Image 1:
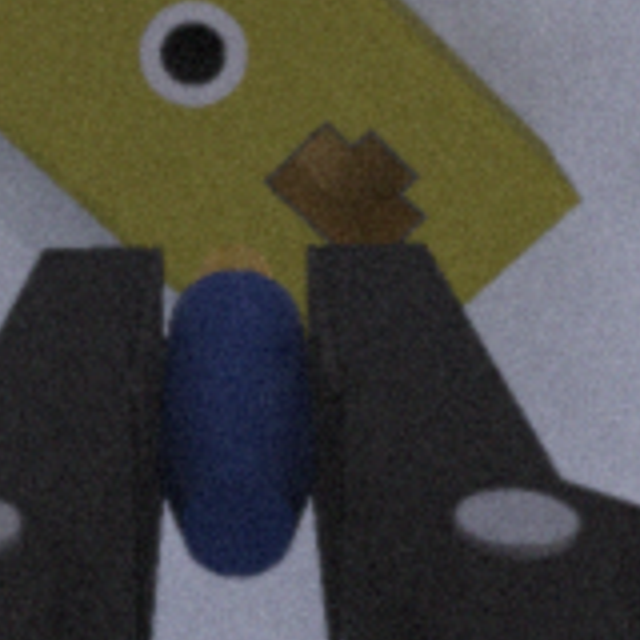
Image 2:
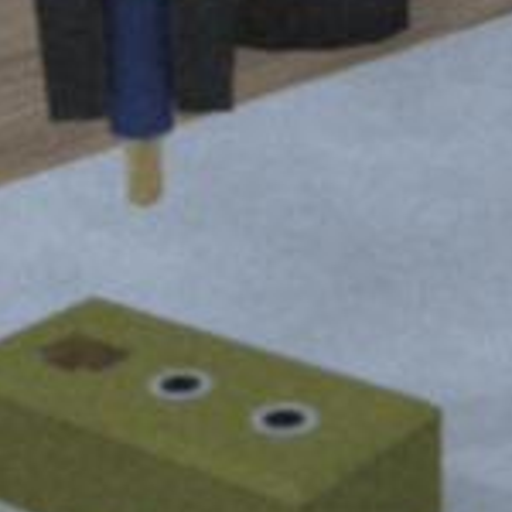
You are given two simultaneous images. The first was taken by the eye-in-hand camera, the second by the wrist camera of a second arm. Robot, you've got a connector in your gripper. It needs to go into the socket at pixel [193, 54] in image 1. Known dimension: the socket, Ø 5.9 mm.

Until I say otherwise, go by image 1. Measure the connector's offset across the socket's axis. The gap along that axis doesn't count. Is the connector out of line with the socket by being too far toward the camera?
No
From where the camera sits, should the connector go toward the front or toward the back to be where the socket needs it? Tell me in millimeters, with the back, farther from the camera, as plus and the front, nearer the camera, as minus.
-11 mm
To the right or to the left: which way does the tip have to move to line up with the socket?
left
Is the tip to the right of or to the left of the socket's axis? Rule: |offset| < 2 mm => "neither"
right
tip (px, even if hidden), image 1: [234, 274]
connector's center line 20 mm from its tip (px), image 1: [236, 388]
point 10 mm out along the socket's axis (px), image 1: [191, 83]
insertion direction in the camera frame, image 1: [-0.01, -0.30, 0.96]
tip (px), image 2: [145, 201]
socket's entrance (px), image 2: [180, 384]
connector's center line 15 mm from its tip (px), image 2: [140, 102]
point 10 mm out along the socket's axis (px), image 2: [177, 320]
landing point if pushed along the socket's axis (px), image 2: [153, 352]
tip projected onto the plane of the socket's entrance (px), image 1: [233, 177]
